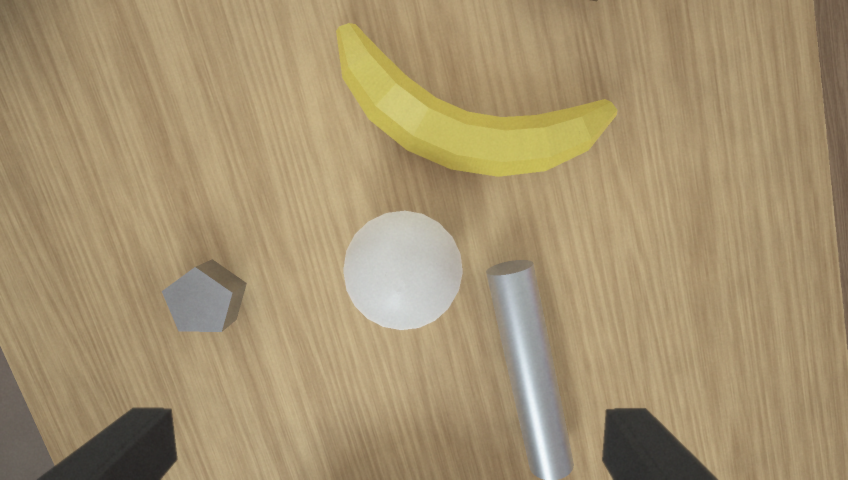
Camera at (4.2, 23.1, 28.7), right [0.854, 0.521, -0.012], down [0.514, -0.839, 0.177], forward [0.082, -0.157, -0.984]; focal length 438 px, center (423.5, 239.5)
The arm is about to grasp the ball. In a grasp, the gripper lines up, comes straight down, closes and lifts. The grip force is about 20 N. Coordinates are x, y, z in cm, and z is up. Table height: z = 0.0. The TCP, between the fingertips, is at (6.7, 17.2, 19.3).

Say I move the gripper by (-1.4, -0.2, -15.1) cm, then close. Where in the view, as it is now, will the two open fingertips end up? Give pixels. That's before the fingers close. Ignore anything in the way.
(302, 264) and (479, 263)

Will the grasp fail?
No.

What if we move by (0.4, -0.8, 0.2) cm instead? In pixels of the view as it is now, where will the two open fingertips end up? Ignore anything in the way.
(169, 474) and (599, 476)
